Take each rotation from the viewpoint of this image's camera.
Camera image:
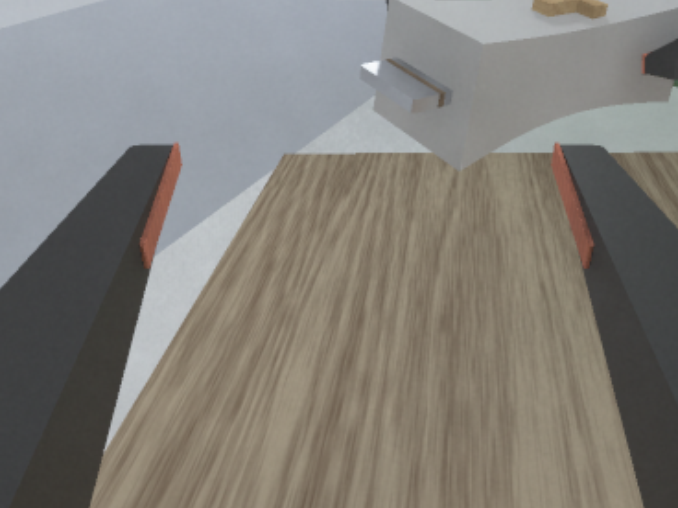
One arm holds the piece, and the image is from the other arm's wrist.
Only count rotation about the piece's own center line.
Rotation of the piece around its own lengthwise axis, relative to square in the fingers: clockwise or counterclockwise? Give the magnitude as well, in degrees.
Clockwise, 12.1°
